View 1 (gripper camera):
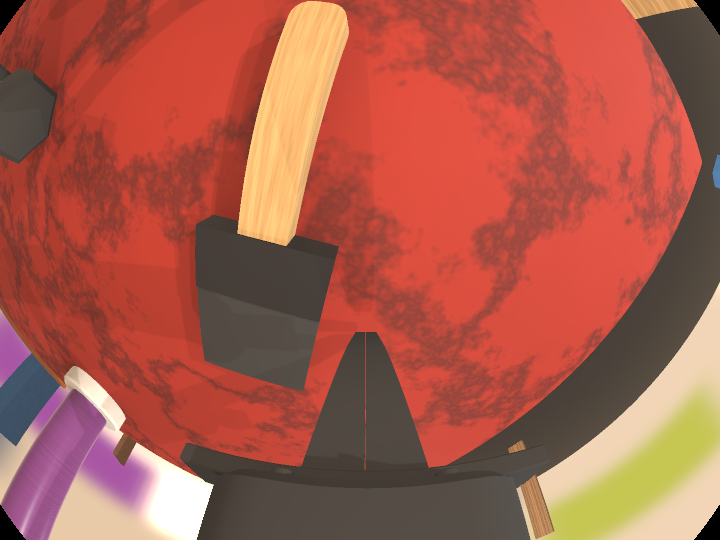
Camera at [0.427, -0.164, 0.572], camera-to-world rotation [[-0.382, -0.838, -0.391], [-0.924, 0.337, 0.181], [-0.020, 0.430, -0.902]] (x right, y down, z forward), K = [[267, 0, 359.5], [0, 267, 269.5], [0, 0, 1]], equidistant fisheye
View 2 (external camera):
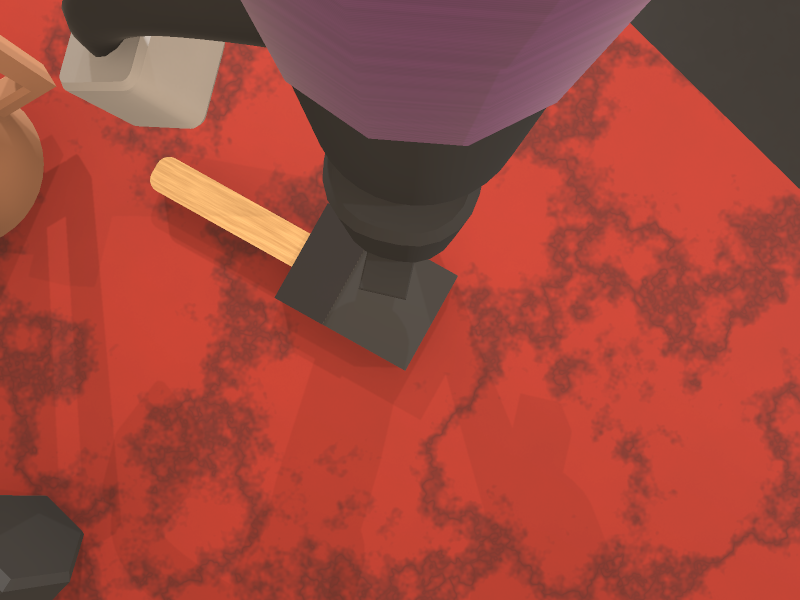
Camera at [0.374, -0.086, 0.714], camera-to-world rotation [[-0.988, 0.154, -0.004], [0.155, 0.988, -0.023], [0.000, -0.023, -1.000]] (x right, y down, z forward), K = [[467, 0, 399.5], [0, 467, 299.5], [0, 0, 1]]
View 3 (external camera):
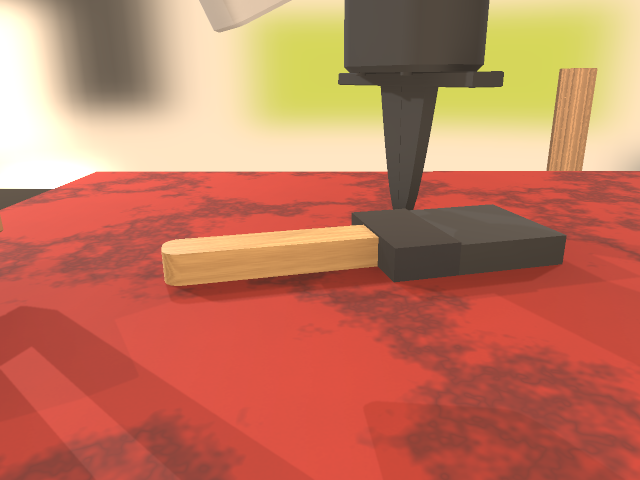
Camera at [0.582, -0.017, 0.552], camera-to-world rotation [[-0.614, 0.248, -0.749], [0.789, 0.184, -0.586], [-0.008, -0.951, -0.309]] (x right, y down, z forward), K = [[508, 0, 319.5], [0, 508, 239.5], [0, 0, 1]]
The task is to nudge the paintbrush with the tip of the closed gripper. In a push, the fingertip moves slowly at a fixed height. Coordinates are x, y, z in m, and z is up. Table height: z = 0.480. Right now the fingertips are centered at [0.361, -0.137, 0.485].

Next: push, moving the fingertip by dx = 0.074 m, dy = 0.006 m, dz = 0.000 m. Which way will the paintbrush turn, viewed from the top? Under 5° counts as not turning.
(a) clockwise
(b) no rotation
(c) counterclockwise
c

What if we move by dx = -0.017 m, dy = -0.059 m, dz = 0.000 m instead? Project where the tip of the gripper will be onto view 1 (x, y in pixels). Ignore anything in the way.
[503, 319]

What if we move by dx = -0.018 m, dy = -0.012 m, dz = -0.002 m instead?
[405, 353]
